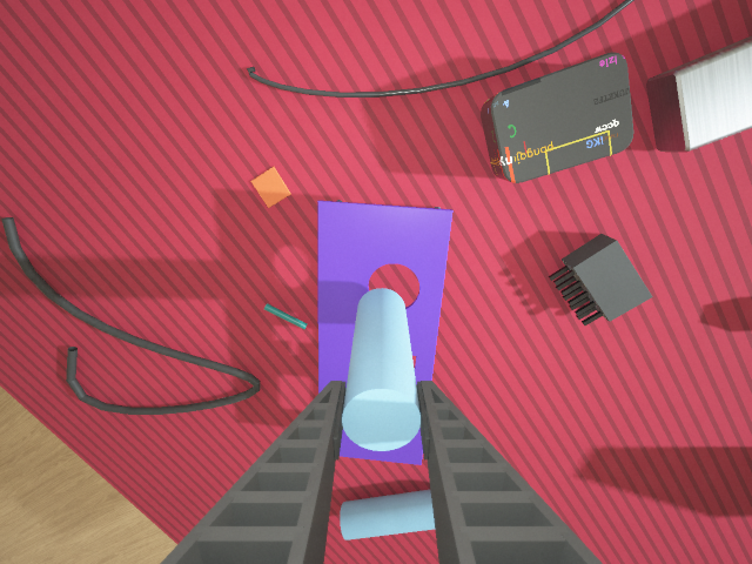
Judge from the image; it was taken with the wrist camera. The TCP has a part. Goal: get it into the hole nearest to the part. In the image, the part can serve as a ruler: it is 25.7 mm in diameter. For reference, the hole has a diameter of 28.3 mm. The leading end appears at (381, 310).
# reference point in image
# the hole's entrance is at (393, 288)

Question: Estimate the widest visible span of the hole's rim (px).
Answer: 52
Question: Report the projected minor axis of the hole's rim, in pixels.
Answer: 48
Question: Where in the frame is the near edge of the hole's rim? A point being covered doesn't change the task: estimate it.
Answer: (397, 263)
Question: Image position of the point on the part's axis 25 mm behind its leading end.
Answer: (381, 333)
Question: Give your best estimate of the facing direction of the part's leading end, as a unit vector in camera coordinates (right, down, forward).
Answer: [0.00, -0.37, 0.93]
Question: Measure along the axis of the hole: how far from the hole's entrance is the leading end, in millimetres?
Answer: 8 mm
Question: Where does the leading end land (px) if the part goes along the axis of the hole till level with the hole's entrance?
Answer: (382, 304)
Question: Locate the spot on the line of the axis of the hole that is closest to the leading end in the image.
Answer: (393, 293)
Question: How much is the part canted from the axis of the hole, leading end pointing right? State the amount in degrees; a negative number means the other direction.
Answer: -5
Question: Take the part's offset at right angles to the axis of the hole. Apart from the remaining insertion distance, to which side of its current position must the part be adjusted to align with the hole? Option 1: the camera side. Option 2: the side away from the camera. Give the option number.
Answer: 1
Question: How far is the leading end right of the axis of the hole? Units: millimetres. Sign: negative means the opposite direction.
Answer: -5
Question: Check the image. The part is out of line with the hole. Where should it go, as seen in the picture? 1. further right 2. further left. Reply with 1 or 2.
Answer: 1
